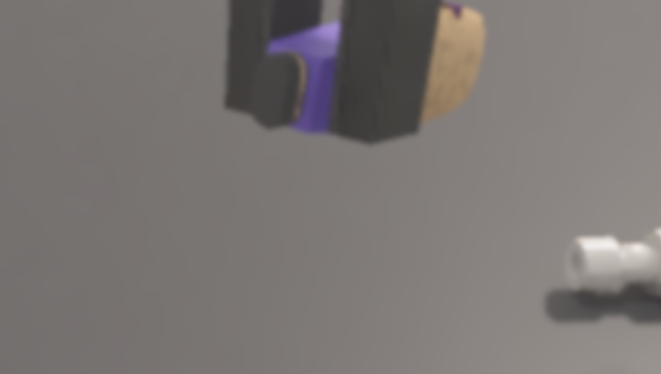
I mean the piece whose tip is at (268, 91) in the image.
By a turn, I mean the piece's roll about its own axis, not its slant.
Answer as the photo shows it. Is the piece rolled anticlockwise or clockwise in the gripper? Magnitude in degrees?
4 degrees clockwise

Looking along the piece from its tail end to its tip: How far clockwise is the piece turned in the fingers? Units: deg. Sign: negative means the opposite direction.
-4

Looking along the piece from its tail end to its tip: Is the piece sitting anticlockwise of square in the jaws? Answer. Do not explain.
yes
